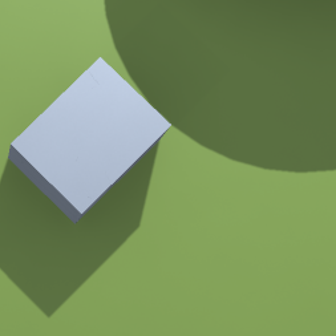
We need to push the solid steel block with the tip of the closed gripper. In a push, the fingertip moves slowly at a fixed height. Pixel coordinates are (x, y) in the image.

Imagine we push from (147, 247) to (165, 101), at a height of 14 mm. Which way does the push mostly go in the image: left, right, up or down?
up

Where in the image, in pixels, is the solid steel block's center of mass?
(87, 141)

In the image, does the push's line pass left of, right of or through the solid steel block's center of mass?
Right of it

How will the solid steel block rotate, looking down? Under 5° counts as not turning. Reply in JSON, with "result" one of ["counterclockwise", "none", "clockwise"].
{"result": "counterclockwise"}
